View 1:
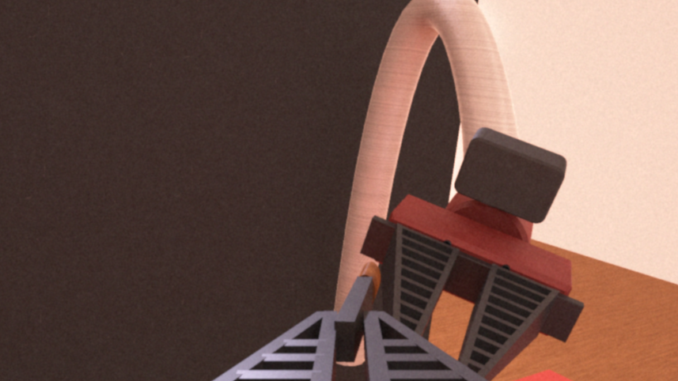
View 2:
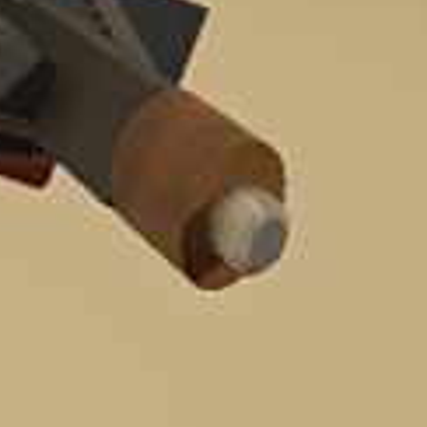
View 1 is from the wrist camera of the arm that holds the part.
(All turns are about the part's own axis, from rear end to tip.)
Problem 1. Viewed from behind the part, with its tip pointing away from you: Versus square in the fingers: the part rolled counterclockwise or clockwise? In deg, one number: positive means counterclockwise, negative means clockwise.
-0.2
